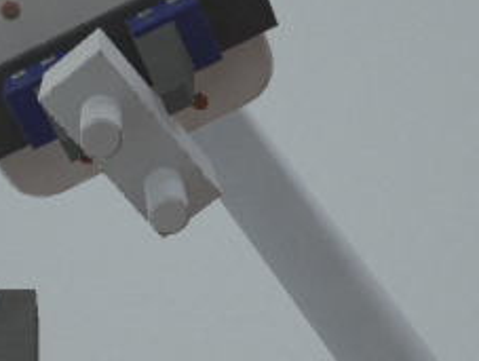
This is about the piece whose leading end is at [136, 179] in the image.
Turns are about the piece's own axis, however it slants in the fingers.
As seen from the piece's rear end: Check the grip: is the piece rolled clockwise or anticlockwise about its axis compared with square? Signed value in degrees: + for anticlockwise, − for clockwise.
-14.2
